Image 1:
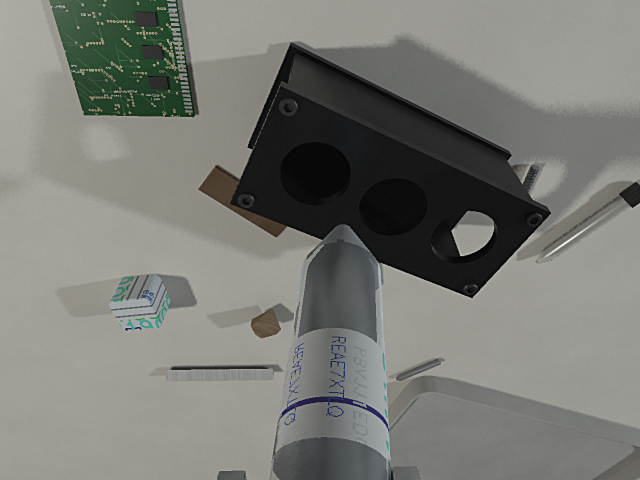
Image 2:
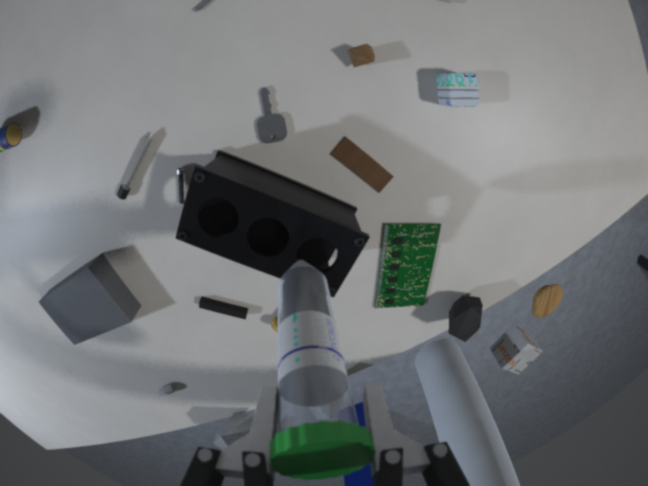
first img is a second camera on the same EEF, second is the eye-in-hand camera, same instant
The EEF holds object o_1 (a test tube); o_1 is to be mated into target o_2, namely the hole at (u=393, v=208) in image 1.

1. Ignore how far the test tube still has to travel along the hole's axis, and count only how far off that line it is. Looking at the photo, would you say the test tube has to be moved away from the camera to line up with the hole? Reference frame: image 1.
Yes
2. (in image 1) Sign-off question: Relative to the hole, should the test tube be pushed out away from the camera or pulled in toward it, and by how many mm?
Out away from the camera, 9.8 mm
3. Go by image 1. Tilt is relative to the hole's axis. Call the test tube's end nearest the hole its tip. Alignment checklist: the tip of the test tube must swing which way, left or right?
left
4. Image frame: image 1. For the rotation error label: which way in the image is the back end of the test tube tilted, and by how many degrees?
Left, 3°
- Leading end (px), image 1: (342,231)
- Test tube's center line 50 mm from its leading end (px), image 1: (337,333)
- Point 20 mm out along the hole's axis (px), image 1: (398,236)
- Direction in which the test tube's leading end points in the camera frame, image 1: [0.07, -0.61, 0.79]
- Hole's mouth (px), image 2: (267,237)
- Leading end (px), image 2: (300,264)
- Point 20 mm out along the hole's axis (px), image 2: (264,252)
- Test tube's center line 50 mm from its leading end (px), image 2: (306,319)
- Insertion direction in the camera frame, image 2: [-0.05, -0.48, 0.88]
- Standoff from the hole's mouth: 25.8 mm
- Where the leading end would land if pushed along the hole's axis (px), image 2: (301,245)
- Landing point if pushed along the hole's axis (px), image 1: (341,195)
